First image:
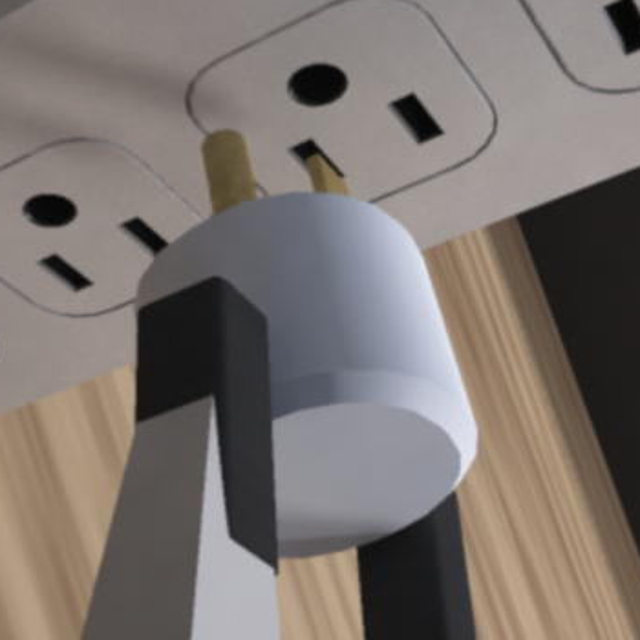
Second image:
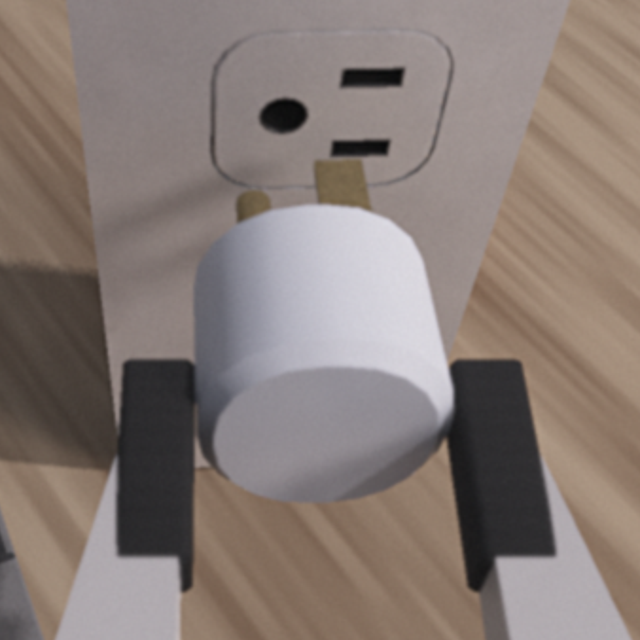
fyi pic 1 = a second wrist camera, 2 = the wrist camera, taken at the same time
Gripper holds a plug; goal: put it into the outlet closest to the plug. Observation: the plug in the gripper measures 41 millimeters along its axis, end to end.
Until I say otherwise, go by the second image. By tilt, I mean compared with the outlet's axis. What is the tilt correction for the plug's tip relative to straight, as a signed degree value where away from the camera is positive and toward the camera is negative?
-8°
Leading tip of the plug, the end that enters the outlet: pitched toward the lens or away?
Away
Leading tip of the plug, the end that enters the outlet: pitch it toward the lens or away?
Toward the lens
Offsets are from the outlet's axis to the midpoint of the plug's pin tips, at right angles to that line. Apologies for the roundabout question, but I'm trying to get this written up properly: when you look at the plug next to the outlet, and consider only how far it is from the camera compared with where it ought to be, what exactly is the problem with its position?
It's too far from the camera
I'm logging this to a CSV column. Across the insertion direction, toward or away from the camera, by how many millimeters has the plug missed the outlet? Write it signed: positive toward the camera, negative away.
-8.8
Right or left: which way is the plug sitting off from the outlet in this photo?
left
